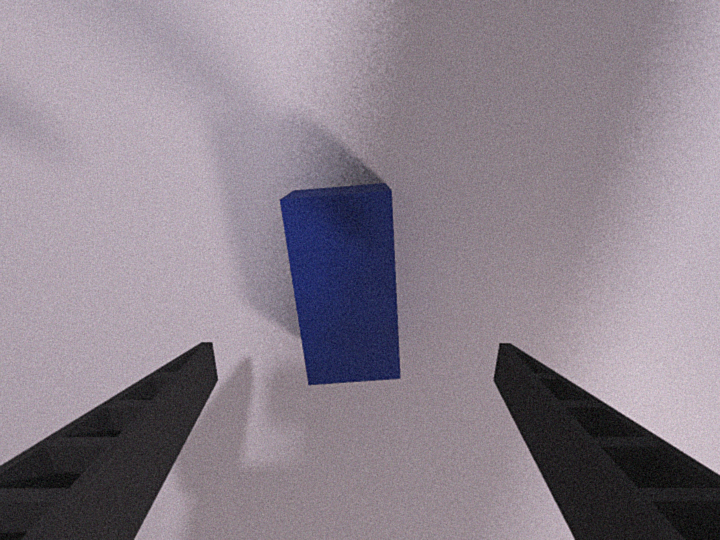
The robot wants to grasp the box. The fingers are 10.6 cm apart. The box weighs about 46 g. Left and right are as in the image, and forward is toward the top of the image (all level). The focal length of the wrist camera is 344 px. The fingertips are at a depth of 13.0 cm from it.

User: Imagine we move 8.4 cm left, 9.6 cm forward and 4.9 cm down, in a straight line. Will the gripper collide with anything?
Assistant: No

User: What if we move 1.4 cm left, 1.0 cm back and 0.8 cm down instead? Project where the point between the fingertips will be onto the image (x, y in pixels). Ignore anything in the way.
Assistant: (321, 370)

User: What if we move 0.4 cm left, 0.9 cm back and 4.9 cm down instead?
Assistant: (349, 321)

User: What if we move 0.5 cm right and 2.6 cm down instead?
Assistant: (366, 327)

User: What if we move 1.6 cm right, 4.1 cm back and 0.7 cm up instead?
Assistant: (397, 460)

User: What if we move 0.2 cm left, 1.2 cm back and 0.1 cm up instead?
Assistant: (351, 389)

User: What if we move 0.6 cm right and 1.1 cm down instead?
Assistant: (370, 346)

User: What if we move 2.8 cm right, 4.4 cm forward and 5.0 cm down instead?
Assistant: (415, 219)
